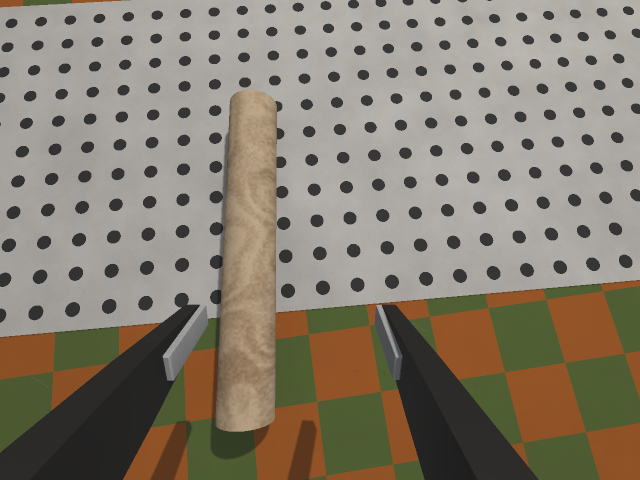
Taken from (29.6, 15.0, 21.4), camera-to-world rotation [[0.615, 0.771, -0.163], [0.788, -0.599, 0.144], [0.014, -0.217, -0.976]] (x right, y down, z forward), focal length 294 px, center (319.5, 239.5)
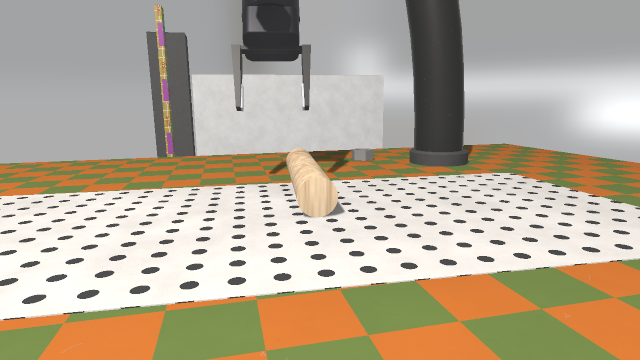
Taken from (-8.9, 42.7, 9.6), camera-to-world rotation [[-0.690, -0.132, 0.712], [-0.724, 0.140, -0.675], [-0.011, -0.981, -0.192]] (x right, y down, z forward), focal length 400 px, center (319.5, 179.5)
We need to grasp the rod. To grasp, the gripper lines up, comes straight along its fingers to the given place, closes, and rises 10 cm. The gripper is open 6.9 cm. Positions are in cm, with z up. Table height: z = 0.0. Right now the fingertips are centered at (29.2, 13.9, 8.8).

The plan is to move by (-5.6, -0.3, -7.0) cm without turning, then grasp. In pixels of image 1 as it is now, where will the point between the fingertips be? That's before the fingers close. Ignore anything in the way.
(246, 246)

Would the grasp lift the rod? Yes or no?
Yes

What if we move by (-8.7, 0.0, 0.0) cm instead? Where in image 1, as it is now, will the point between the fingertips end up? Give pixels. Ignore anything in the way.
(177, 160)

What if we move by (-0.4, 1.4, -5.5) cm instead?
(313, 291)
